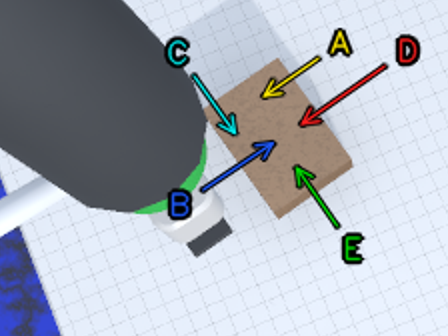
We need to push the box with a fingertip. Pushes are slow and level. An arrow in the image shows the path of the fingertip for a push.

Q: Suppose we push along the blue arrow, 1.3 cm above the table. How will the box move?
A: It slides along with almost no turn.

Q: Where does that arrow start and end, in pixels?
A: From (202, 190) to (272, 143)
